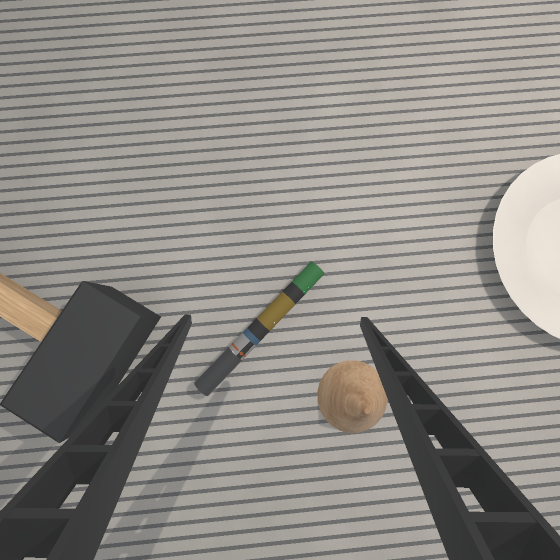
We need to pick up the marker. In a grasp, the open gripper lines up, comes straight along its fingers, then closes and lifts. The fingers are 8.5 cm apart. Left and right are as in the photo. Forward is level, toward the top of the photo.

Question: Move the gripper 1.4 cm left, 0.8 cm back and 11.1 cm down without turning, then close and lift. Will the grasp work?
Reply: No.
